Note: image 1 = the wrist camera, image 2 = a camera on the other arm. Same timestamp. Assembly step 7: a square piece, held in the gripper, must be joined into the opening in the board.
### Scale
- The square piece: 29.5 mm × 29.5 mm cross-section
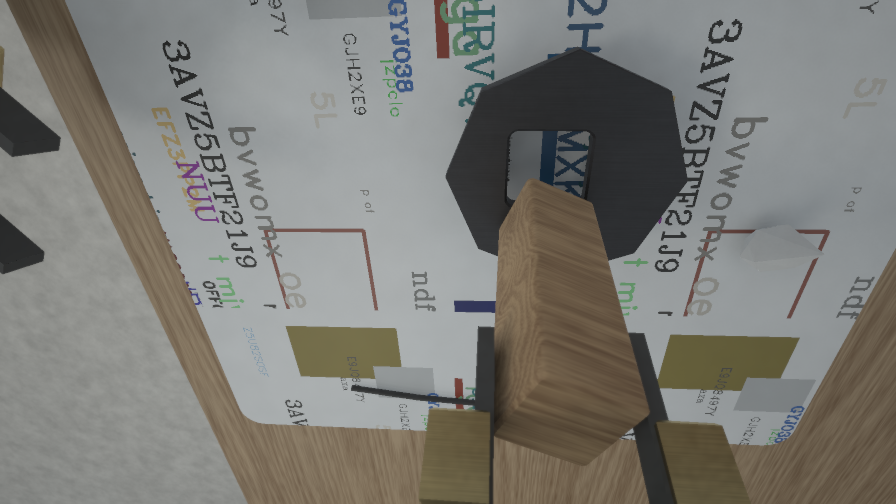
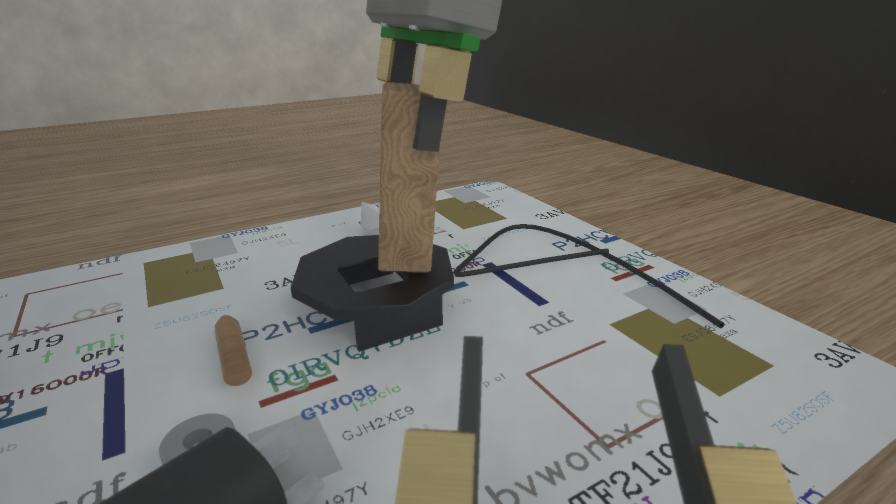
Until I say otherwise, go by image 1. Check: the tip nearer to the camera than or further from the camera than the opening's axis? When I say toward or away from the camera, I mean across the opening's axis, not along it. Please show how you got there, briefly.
Image 1: tip at [544, 217], opening at [548, 171]
Image 2: tip at [404, 261], opening at [372, 272]
Let g be the gap along the axis, d the offset away from image 1's camera, and s the offset to the right in image 1
s ≈ -5.6 mm
In image 1 it looks 17.9 mm out along the axis: 0.38 g + 0.92 d + 0.04 s = 17.9
In image 2 it looks 5.0 mm out along the axis: 0.88 g + 0.28 d + 0.38 s = 5.0
Solving: g = 2.1 mm, d = 18.8 mm
=> Further

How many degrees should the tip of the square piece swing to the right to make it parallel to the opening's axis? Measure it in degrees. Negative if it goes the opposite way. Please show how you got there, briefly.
Tip at [544, 217]
50 mm back along its center line: [552, 297]
If it were straight, that would be at [559, 288]
The difference has a component of 8.8 px to the left
At about 3.13 px/mm, that's 8.8 / 3.13 = 2.8 mm
Its rear end leans asin(2.8 / 50) = 3° that way, so its tip points to the right
=> -3

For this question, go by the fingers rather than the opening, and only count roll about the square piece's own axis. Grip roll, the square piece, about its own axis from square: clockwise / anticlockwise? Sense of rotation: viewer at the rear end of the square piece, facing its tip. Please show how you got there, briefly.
Across its tip, its midline runs from [515, 205] to [573, 229]
Square in the fingers, that would run from [511, 216] to [577, 218]
So it's rolled about 23° clockwise
=> Clockwise

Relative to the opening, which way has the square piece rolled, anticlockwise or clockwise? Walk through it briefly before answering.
Across its tip, its midline runs from [515, 205] to [573, 229]
Matched to the opening, that would run from [511, 216] to [577, 218]
So it's rolled about 23° clockwise
=> Clockwise

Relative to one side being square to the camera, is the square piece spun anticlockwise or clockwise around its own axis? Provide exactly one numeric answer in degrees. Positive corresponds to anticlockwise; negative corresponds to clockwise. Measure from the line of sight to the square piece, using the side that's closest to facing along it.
-33

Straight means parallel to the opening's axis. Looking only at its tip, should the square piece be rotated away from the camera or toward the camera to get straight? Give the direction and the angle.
Away from the camera, 4°

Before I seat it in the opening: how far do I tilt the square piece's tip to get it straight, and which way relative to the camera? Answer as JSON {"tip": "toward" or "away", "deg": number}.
{"tip": "away", "deg": 4}

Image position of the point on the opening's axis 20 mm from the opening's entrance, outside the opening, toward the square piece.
[553, 191]

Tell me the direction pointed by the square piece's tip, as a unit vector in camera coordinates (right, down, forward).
[0.11, -0.59, 0.80]

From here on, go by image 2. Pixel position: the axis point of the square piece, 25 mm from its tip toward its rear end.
[406, 221]

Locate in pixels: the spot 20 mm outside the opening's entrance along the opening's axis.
[370, 240]

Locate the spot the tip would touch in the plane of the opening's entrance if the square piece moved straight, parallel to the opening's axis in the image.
[404, 264]

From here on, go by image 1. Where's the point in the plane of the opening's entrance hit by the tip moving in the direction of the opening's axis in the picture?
[544, 215]

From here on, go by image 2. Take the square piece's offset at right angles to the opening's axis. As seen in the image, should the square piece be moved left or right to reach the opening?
Left
